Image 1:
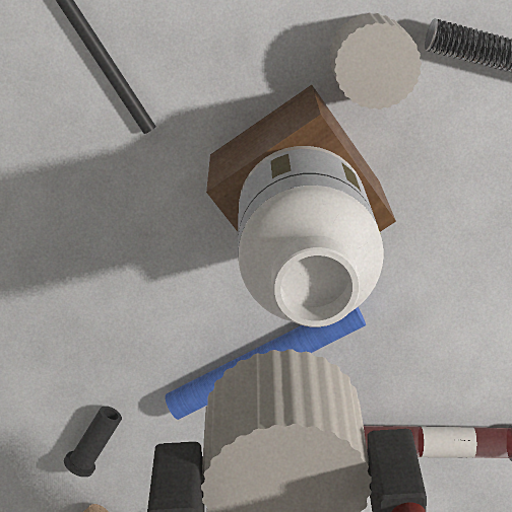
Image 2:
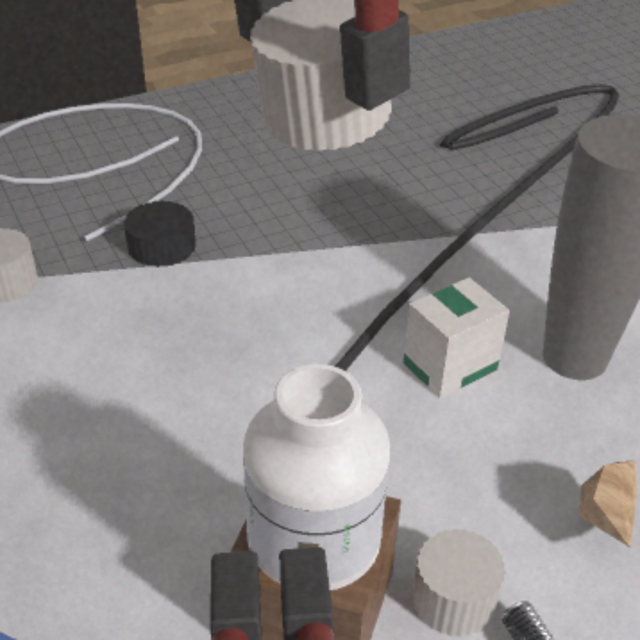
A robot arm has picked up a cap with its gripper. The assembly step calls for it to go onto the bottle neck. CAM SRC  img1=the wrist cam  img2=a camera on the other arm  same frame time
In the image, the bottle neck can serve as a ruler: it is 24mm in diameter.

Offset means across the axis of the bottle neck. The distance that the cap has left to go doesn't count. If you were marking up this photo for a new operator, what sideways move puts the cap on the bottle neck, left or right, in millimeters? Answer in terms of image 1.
Right, 11.0 mm
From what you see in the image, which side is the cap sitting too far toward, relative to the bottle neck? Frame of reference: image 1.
The left
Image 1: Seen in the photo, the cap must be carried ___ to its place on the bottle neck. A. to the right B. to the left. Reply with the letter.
A
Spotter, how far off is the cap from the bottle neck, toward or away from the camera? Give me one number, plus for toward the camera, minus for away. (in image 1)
+11.2 mm
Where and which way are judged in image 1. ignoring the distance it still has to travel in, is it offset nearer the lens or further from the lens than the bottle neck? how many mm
nearer the lens, 11.2 mm
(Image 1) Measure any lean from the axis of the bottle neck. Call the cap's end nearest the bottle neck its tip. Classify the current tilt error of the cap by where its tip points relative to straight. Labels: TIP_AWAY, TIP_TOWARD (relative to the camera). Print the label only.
TIP_TOWARD
